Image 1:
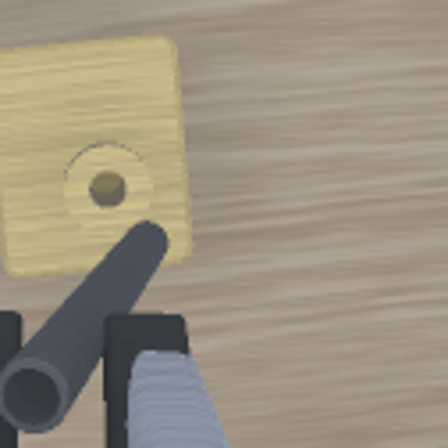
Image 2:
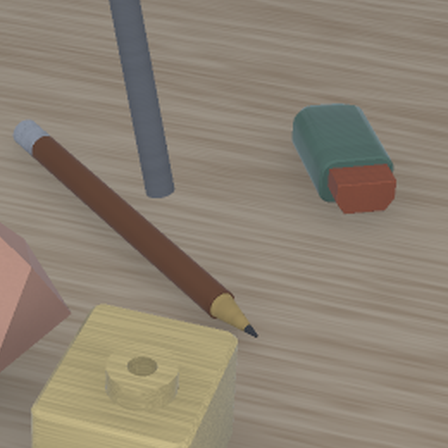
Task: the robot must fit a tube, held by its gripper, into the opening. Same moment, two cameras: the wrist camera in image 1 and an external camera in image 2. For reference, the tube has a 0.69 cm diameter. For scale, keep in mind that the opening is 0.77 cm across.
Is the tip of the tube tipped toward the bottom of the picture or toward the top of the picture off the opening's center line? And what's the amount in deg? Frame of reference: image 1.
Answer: 0 deg

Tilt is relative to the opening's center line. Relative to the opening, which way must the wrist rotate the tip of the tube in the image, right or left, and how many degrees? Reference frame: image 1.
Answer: Left, 12 degrees

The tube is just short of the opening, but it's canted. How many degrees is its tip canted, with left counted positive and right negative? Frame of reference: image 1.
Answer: -12°

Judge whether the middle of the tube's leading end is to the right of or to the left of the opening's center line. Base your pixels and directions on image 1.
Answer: right

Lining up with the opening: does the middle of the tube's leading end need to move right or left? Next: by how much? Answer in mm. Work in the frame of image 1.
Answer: 4 mm left

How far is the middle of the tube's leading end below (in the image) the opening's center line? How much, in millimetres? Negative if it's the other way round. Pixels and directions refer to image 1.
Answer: 1
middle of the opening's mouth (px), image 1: (108, 190)
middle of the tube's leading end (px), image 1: (146, 243)
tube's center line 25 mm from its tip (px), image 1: (121, 276)
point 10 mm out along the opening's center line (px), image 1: (110, 196)
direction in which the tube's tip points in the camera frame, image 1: [0.23, -0.26, 0.94]
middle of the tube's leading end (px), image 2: (160, 191)
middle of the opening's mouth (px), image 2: (142, 366)
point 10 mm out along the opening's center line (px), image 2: (143, 334)
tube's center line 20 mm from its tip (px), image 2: (146, 115)
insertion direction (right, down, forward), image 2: [-0.03, 0.88, 0.47]
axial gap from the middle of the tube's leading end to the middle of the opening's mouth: 54 mm
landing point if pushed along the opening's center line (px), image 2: (154, 373)
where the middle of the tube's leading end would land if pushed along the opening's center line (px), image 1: (126, 196)
